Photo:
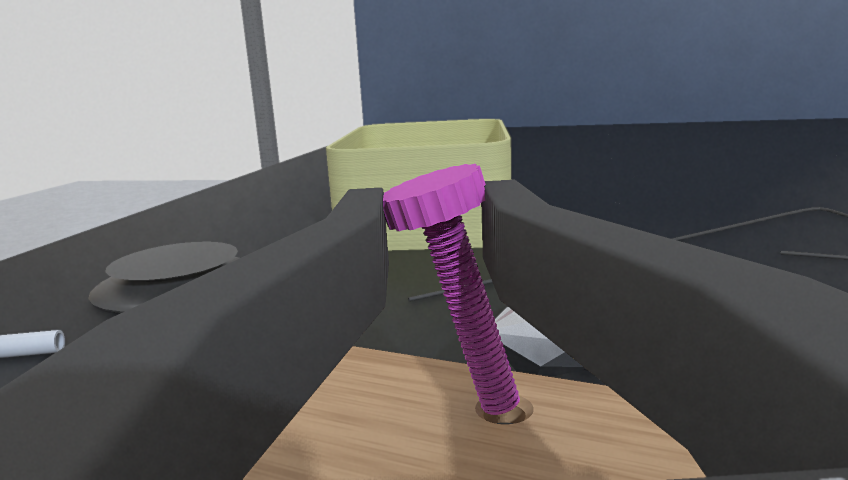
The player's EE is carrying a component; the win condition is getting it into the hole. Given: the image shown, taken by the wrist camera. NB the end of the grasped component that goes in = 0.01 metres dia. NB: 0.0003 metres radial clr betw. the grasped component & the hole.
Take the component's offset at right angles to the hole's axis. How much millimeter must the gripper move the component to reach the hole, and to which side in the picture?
1 mm to the right
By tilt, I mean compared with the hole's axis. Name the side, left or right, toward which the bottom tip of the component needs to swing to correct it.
left
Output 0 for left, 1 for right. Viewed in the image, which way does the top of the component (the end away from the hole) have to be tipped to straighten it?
1
